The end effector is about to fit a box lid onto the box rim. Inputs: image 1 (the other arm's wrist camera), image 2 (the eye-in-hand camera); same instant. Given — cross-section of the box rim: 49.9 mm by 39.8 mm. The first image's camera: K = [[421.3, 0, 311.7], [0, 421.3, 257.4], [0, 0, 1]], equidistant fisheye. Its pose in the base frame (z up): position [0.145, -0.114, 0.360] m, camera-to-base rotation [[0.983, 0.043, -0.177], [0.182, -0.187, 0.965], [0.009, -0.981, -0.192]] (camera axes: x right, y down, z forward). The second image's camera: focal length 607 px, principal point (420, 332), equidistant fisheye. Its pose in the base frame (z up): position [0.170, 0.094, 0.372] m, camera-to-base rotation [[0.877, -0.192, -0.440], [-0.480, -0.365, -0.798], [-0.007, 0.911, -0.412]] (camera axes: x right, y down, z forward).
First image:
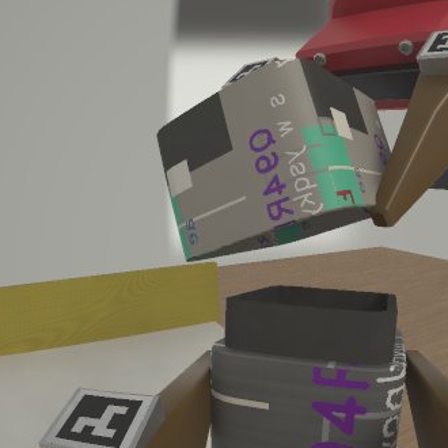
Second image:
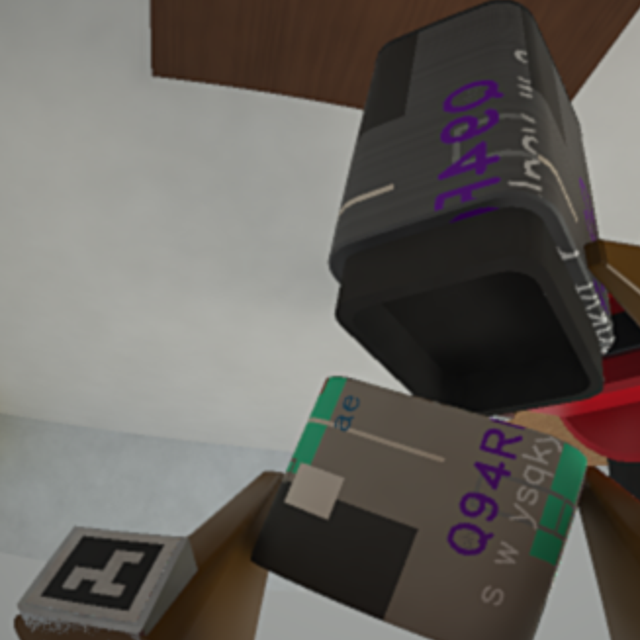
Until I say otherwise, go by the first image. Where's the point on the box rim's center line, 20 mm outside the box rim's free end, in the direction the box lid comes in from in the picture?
(327, 223)

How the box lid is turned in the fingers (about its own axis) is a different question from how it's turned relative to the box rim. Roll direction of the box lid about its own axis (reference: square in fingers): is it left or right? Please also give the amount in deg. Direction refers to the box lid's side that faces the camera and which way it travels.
right, 12°

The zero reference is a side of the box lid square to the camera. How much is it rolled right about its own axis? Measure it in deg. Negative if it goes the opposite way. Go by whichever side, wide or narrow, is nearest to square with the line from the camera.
-28

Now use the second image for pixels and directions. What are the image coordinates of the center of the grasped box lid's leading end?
(467, 452)

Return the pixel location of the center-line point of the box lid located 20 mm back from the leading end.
(430, 552)

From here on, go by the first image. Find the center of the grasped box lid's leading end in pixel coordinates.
(306, 230)

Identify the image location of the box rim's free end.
(323, 296)

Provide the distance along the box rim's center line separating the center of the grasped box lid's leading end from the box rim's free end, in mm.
17.3 mm

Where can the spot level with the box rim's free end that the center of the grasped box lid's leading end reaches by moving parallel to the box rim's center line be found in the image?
(302, 297)

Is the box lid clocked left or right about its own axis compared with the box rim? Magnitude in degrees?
left, 17°

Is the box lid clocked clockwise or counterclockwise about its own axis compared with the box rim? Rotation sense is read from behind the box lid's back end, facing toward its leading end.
clockwise

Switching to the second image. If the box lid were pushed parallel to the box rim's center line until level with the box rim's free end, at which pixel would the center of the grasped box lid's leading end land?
(470, 373)

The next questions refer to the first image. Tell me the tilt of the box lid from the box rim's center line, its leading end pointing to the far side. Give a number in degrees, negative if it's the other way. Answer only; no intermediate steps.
-1

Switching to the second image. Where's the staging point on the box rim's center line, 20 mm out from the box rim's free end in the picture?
(477, 452)

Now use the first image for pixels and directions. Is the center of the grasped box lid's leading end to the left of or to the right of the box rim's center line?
left

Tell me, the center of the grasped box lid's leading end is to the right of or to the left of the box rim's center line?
left

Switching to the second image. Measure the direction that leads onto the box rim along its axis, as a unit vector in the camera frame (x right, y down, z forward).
[0.07, -0.83, 0.56]

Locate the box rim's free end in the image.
(480, 356)

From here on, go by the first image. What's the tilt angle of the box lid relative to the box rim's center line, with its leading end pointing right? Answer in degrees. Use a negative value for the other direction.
+20

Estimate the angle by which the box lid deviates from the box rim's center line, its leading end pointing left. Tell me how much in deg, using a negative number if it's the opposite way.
-20

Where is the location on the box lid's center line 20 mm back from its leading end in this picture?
(286, 158)

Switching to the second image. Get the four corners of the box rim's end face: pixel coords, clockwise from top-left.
(321, 307), (536, 248), (609, 395), (443, 424)

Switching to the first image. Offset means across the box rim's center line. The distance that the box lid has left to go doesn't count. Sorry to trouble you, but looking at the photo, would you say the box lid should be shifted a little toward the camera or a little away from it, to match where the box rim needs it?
away

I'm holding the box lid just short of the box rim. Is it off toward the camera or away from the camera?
It's off toward the camera.

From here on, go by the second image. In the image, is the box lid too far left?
Yes

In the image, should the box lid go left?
No
